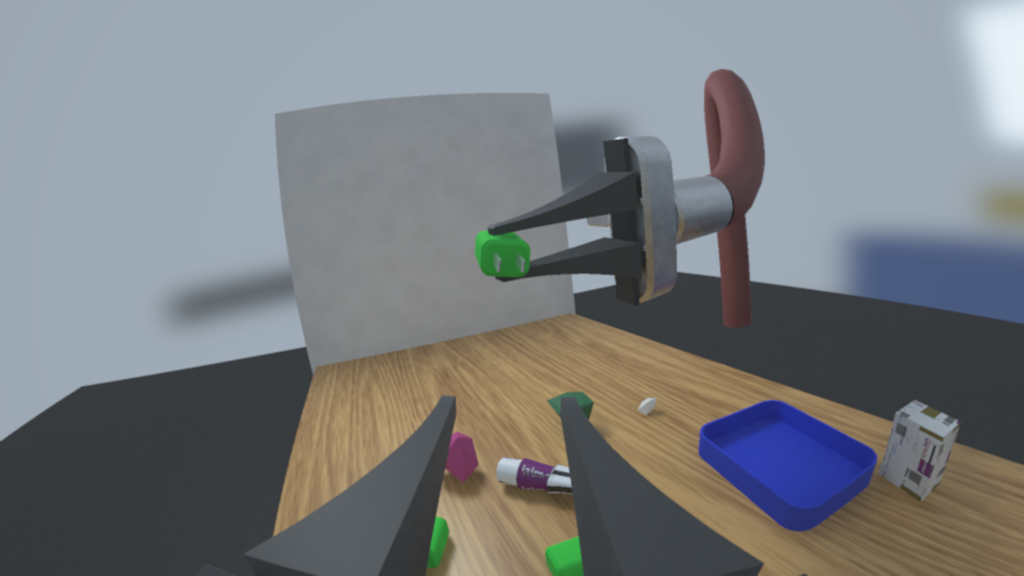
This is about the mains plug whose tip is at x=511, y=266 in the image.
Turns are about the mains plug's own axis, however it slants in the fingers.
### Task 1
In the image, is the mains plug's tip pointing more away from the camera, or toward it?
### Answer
Toward

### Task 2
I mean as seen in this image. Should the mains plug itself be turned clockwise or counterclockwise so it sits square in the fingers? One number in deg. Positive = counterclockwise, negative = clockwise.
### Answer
12
